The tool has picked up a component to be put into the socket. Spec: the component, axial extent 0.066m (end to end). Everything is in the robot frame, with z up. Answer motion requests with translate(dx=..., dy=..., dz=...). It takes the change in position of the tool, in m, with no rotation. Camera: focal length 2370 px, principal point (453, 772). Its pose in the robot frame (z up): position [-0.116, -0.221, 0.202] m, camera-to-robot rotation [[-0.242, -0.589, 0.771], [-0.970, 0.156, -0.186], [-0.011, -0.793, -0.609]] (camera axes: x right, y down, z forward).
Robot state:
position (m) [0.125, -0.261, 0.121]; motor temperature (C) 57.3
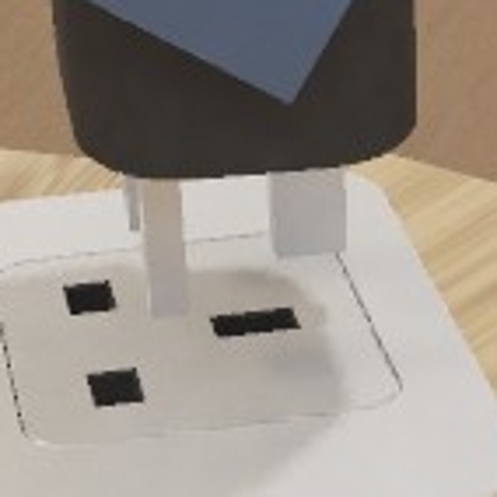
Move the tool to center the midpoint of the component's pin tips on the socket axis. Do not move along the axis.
translate(dx=-0.003, dy=0.007, dz=0.000)
